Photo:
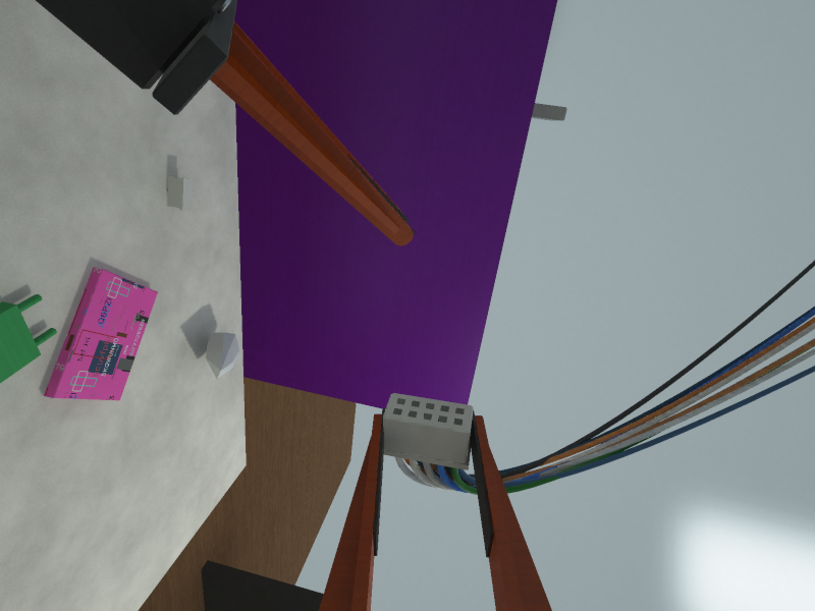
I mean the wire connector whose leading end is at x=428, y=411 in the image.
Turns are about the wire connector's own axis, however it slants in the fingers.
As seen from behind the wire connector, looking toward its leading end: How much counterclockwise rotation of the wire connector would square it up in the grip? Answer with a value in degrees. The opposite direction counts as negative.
-12
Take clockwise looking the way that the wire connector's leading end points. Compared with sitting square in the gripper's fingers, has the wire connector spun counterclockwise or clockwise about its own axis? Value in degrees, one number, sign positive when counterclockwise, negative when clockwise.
12
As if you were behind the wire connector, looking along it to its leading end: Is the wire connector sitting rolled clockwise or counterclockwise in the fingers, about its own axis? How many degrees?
12° counterclockwise
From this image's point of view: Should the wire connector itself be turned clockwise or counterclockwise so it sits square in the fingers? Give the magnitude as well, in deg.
12° counterclockwise
